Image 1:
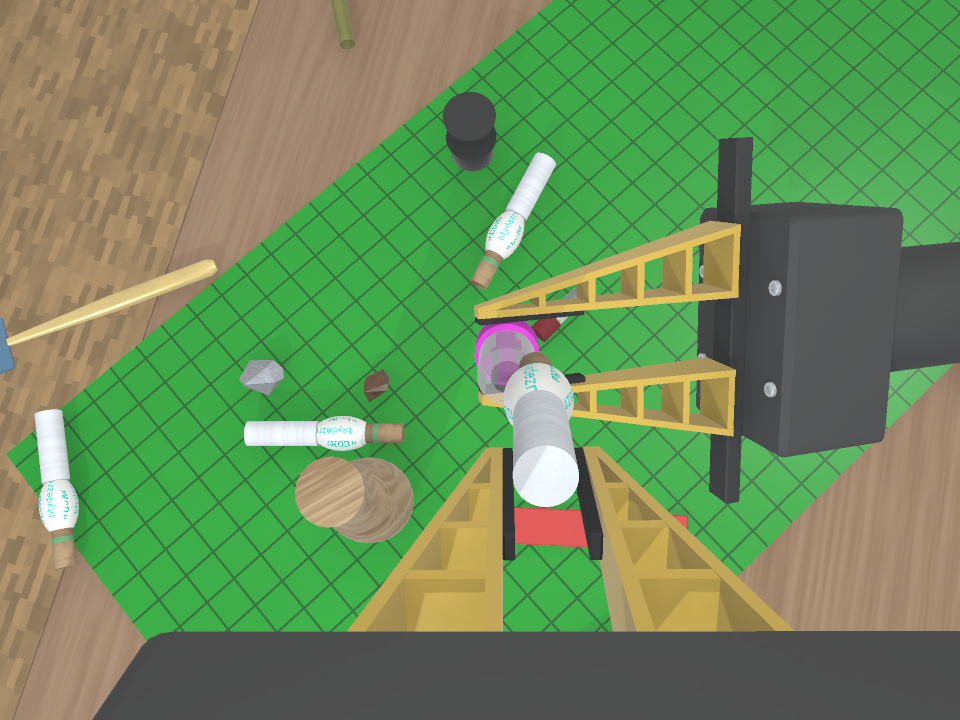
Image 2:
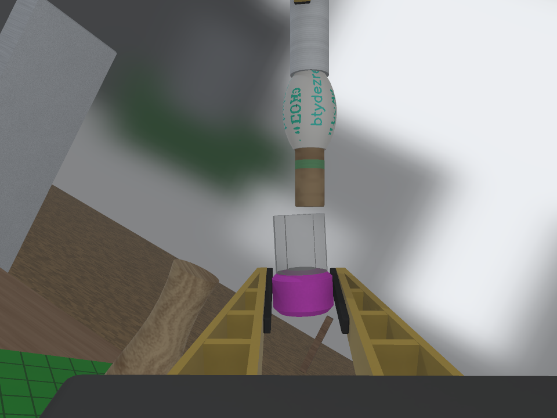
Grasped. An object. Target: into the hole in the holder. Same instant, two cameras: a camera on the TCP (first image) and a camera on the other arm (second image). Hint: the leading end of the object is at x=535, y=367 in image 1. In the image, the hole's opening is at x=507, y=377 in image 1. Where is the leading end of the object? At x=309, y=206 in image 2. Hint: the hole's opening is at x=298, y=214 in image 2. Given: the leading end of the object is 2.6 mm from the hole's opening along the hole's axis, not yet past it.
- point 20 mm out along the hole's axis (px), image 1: x=507, y=400
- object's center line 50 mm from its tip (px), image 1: x=540, y=425
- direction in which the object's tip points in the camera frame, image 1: [0.04, -0.25, 0.97]
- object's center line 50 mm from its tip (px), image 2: x=309, y=54
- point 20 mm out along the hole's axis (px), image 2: x=295, y=156
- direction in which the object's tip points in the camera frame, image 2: [0.00, 1.00, -0.01]
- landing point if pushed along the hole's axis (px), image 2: x=310, y=214
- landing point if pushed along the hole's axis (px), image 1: x=534, y=365
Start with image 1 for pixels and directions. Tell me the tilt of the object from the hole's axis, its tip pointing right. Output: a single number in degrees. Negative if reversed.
1
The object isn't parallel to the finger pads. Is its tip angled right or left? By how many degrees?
right, 1 deg
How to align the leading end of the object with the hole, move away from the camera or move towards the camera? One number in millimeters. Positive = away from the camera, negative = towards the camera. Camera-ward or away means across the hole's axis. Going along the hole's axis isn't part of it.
3.2
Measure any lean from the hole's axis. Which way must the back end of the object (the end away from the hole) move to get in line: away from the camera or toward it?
Away from the camera
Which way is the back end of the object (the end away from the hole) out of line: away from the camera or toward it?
Toward it
